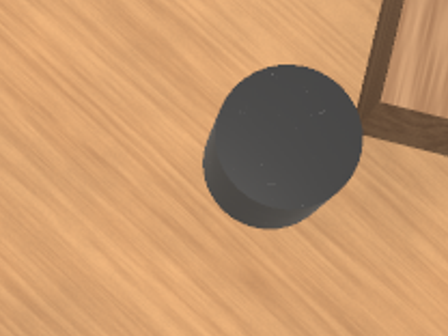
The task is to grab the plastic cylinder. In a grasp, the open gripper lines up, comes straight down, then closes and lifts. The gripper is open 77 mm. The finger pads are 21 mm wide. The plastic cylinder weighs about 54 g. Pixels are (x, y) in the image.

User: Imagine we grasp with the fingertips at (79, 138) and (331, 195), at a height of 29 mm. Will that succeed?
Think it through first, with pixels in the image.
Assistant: Way in: a finger hits the plastic cylinder at (341, 188).
Answer: No
